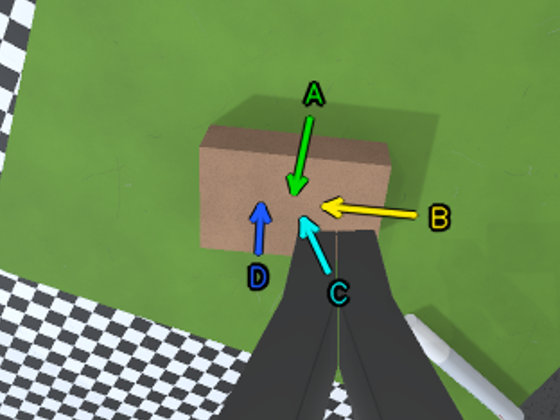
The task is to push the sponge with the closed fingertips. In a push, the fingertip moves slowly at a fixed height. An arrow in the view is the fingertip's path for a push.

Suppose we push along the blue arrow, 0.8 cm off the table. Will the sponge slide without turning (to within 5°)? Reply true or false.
false
